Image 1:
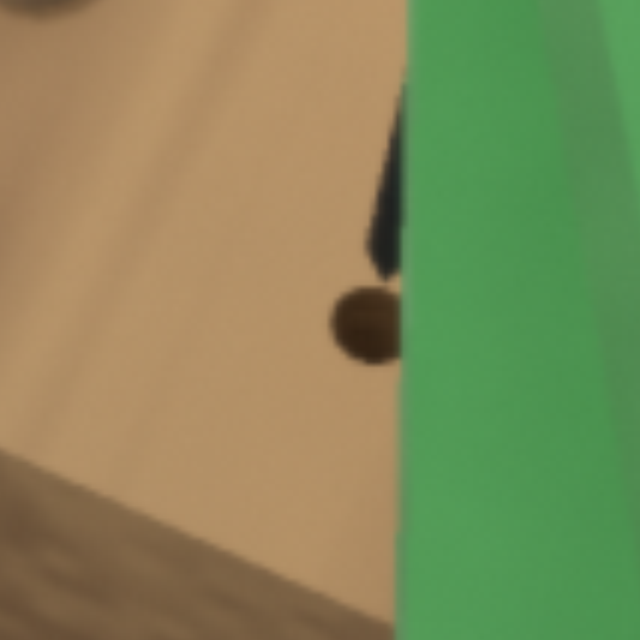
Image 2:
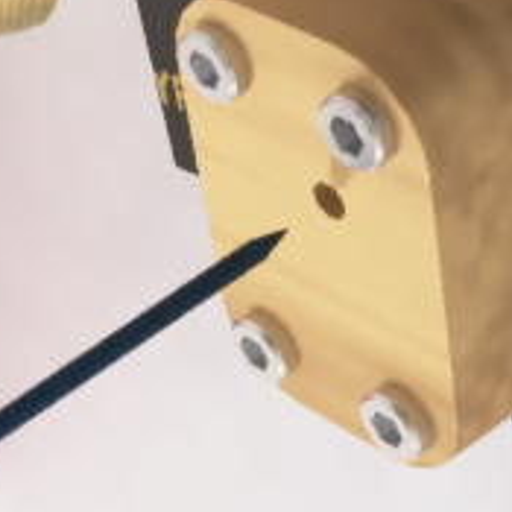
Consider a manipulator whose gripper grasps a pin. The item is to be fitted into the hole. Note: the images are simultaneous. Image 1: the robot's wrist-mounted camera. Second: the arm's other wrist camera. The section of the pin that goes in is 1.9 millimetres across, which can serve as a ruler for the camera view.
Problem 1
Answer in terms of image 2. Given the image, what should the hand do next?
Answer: It's lined up and straight, so slide it straight in.
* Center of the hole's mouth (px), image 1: (373, 325)
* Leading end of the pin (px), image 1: (383, 279)
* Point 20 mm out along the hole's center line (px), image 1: (432, 75)
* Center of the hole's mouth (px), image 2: (329, 201)
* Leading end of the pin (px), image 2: (287, 229)
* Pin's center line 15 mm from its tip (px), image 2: (124, 340)
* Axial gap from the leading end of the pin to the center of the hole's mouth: 3.9 mm
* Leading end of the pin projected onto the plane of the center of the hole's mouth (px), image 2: (329, 201)
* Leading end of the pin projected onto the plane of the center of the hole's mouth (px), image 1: (373, 325)
